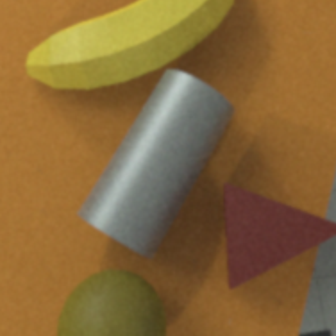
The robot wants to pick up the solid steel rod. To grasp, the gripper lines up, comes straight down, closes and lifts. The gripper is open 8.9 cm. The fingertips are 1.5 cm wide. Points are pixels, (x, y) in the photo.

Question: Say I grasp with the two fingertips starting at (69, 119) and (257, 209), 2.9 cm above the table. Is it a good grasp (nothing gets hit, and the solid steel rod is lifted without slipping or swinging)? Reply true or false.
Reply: false
